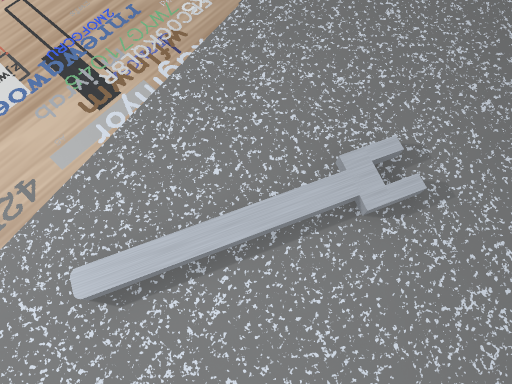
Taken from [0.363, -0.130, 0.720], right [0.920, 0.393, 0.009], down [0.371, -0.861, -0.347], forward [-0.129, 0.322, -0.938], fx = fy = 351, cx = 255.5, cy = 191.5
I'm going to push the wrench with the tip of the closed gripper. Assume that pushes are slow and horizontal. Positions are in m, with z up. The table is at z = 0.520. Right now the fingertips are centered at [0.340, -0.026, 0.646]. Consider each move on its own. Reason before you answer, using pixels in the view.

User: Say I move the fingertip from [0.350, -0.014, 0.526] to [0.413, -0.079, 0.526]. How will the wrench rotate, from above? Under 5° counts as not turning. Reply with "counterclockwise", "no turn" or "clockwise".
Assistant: Center of mass: [268, 215]
Path: [306, 133] to [373, 269]
Looking along the push, its line passes 0.042 m left of the center of mass.
Pushing on the left turns it clockwise.
Answer: clockwise

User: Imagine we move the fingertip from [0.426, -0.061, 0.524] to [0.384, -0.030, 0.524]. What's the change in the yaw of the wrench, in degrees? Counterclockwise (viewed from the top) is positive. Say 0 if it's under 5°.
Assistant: Center of mass: [268, 215]
Path: [404, 249] to [350, 175]
Looking along the push, its line passes 0.056 m right of the center of mass.
Pushing on the right turns it counterclockwise.
Answer: 17
